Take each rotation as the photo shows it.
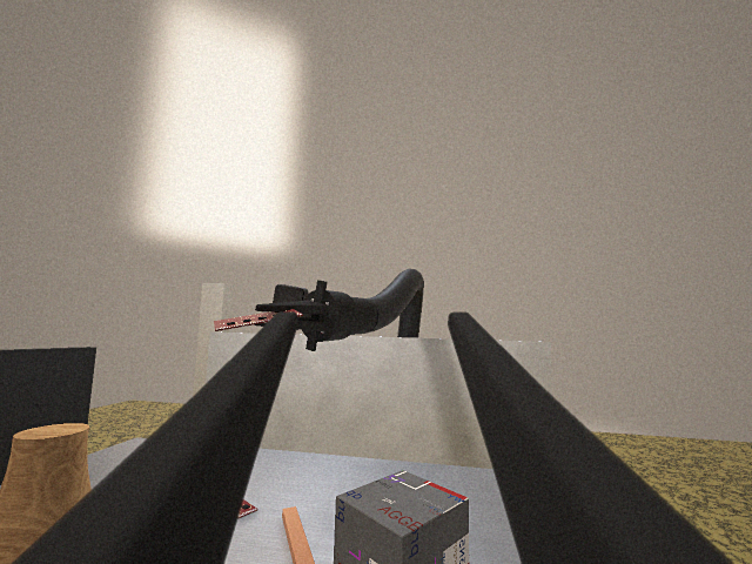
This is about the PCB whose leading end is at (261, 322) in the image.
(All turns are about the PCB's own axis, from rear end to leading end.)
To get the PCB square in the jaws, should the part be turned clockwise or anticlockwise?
clockwise

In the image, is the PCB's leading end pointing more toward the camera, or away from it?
toward
